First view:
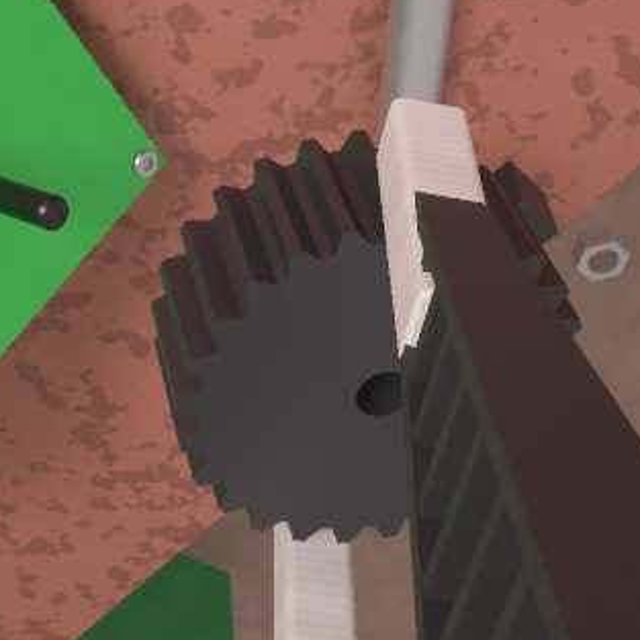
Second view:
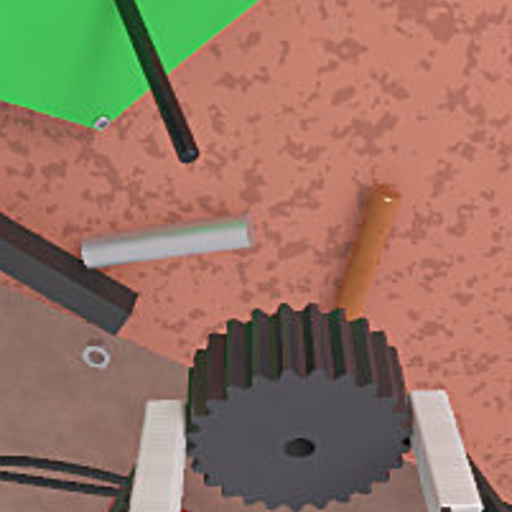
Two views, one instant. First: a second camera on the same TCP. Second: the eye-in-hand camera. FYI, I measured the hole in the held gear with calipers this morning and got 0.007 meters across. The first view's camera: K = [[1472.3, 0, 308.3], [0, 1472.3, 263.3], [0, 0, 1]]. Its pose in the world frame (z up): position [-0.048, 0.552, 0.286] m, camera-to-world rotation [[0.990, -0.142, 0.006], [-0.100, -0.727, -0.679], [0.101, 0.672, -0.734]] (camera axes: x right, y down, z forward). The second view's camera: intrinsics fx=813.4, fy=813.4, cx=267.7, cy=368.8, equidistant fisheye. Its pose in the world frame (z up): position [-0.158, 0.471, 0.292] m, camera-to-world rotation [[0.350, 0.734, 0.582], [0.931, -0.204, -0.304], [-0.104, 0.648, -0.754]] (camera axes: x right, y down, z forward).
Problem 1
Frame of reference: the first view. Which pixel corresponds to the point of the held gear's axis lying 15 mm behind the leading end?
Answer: [374, 369]
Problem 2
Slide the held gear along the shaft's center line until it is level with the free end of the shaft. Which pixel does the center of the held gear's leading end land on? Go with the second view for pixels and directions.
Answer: [199, 154]
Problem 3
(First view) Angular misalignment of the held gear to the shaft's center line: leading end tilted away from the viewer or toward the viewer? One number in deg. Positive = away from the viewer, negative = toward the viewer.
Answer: +19
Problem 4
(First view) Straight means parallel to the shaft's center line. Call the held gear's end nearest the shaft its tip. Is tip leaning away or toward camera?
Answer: away
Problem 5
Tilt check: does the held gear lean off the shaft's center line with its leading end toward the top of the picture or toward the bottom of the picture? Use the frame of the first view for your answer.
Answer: Up
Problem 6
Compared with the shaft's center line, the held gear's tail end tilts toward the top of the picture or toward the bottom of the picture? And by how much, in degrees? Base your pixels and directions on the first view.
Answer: Down, 29 deg
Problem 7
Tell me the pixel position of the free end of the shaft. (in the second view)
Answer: [190, 158]
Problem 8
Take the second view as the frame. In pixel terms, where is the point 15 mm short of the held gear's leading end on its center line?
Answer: [298, 431]
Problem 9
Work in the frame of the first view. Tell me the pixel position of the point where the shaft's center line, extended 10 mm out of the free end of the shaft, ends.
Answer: [93, 226]
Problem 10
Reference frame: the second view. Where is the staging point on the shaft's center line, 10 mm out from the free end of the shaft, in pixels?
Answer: [203, 189]
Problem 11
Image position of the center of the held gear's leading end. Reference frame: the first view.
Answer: [343, 296]
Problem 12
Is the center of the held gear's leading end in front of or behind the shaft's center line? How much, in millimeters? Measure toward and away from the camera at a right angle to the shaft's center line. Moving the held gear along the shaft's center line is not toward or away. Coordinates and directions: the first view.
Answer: In front, 1 mm
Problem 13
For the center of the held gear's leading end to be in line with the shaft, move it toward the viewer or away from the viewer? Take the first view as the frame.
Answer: Away
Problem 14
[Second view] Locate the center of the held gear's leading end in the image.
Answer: [295, 382]
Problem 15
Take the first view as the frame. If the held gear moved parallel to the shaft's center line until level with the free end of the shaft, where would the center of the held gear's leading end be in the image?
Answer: [53, 199]
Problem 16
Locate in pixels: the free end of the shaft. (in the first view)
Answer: [56, 214]
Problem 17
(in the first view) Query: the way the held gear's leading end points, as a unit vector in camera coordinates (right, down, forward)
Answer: [-0.23, -0.58, 0.78]
